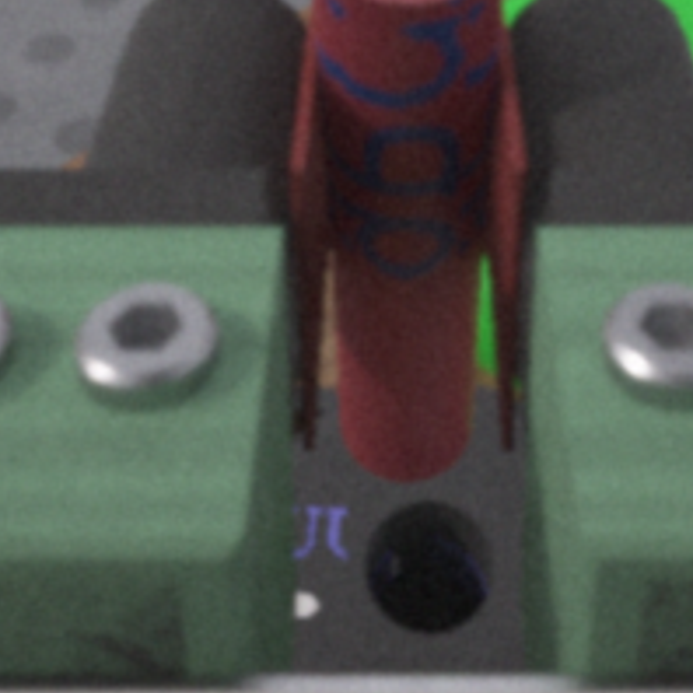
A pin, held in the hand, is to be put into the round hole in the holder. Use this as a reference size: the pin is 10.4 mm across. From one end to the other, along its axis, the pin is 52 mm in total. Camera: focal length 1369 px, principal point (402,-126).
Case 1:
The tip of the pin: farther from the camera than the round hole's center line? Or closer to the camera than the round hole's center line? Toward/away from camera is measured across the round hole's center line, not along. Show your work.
Tip at (406,417), round hole at (429,565)
Gap along the axis ≈ 15.1 mm
Pushed straight in, it lands at (406,504)
Its miss has a component of 60.6 px farther from the camera
Scale that way ≈ 12.12 px/mm
Offset = 60.6 / 12.12 = 5.0 mm
Final answer: farther
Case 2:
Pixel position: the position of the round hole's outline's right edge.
(493,567)
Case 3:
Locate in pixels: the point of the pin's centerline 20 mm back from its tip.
(407,273)
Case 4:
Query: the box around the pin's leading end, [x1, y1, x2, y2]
[340, 356, 472, 482]
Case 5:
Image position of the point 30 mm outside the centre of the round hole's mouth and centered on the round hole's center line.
(434,380)
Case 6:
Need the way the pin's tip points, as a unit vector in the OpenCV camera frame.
[0.00, 0.75, 0.66]
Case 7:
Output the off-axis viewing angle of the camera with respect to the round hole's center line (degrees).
22
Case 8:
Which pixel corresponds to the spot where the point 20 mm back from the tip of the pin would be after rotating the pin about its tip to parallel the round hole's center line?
(407,273)
